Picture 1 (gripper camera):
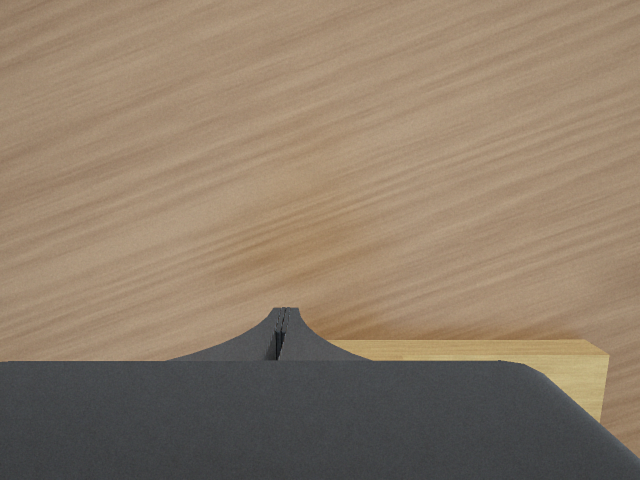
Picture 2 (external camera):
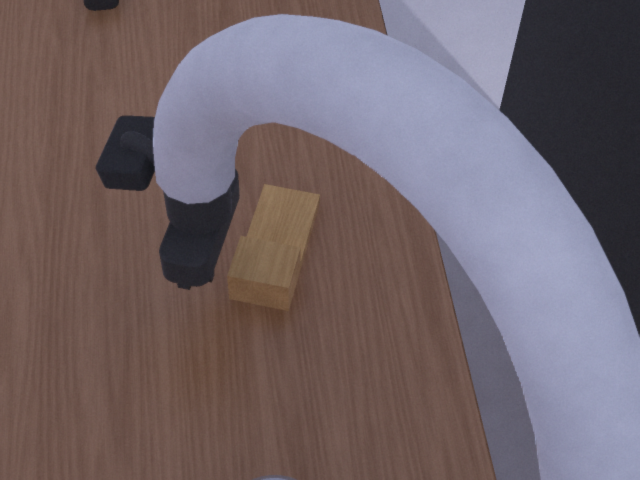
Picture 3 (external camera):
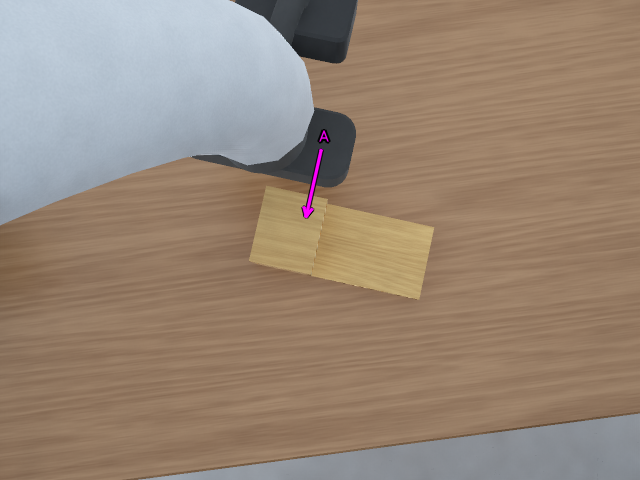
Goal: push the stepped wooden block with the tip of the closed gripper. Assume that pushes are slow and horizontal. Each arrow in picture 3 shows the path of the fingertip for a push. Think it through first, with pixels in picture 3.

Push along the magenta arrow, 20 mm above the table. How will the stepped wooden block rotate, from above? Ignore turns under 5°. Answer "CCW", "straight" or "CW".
Center of mass: (323, 240)
Path: (321, 150) to (306, 216)
Looking along the push, its line passes 16 mm right of the center of mass.
Pushing on the right turns it counterclockwise.
Answer: CCW
